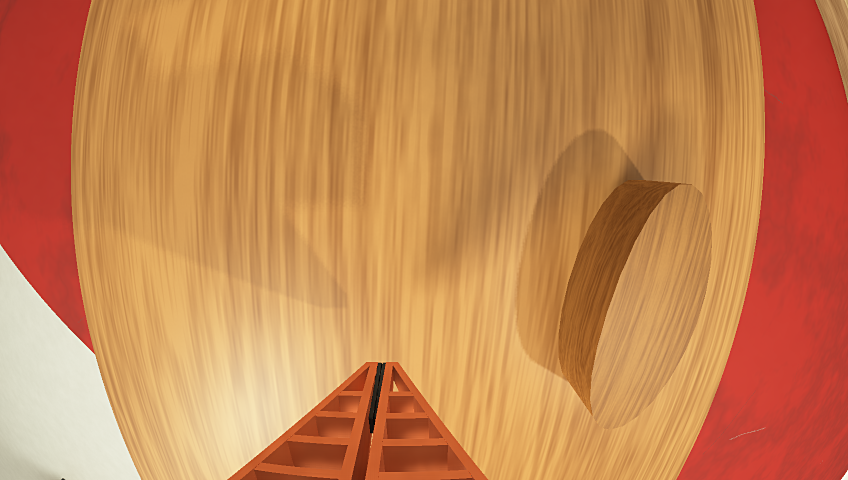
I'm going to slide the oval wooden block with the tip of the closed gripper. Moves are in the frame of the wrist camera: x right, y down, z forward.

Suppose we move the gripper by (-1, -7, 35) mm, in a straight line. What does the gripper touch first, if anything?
The table

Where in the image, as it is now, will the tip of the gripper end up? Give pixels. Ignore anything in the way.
(389, 320)

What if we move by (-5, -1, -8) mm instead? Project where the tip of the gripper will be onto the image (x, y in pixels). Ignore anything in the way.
(361, 375)

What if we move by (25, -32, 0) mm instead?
(472, 254)
